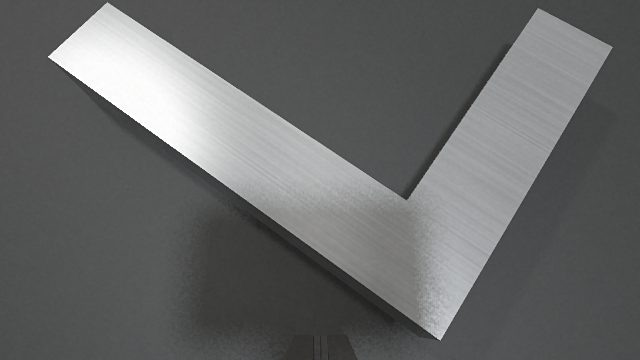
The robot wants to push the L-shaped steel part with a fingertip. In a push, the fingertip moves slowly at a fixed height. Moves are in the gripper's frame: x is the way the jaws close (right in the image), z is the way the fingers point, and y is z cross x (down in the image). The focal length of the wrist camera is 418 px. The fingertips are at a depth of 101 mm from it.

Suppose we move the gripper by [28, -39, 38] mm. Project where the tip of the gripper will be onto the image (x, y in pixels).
[419, 147]

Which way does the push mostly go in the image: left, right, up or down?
up

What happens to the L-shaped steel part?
It slides, and turns counterclockwise by about 30° (seen from above).
